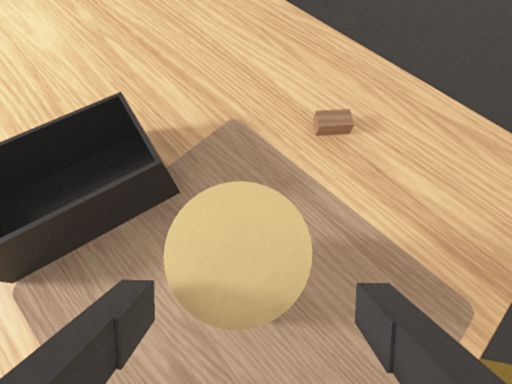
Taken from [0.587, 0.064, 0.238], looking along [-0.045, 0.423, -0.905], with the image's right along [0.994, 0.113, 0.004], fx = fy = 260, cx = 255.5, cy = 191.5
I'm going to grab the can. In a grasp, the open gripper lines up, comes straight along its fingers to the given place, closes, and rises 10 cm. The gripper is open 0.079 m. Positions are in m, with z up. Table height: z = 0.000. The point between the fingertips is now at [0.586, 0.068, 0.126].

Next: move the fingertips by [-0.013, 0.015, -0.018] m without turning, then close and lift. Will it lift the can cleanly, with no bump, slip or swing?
Yes.

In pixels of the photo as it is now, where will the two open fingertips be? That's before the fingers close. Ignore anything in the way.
[149, 264] and [312, 267]

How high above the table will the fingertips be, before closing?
0.109 m

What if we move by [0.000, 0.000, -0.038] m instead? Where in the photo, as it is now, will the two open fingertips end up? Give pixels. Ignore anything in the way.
[180, 303] and [329, 305]

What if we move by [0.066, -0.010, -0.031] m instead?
[308, 342] and [475, 345]

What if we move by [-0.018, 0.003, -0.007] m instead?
[121, 288] and [306, 290]

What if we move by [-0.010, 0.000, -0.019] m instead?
[148, 299] and [320, 301]
